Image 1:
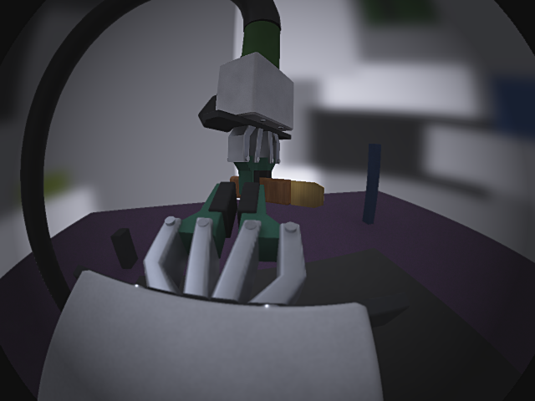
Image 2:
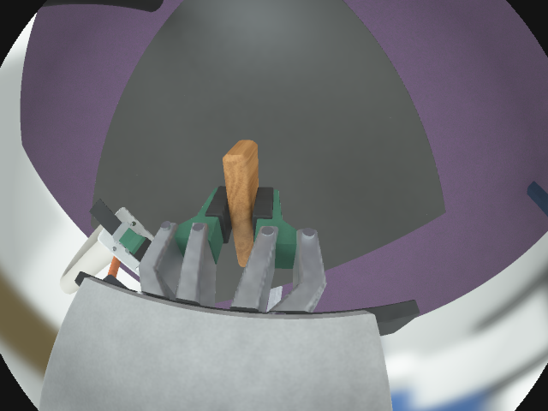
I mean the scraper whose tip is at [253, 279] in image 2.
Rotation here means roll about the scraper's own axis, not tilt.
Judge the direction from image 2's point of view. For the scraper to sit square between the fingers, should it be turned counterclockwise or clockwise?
Counterclockwise
